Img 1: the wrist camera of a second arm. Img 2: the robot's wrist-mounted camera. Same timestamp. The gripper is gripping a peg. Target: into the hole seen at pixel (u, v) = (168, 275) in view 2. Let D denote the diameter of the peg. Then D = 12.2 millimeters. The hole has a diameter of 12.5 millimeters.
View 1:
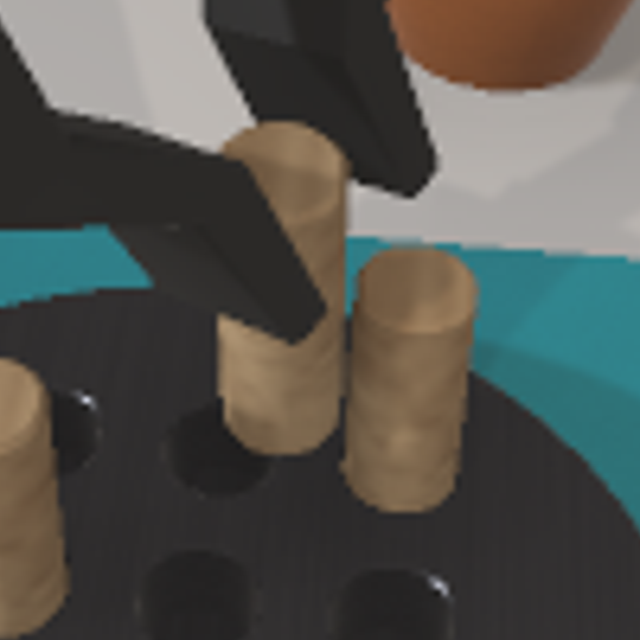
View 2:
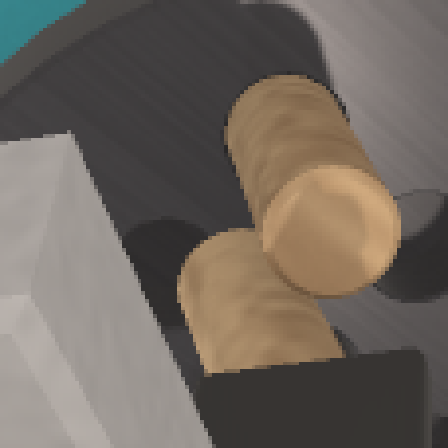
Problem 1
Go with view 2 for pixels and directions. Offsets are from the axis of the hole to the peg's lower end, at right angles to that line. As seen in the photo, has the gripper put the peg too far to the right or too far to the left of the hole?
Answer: It has put it too far to the right.
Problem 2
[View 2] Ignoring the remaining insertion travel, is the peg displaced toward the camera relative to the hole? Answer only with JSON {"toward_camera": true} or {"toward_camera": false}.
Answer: {"toward_camera": true}
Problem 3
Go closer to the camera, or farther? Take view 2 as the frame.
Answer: Farther.
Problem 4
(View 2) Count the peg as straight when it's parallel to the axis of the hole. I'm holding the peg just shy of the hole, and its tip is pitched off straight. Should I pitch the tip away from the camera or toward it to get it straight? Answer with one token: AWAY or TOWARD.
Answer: AWAY
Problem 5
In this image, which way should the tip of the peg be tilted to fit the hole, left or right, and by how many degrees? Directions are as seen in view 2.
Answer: Right, 5 degrees
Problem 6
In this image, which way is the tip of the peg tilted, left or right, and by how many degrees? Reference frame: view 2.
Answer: Left, 5 degrees
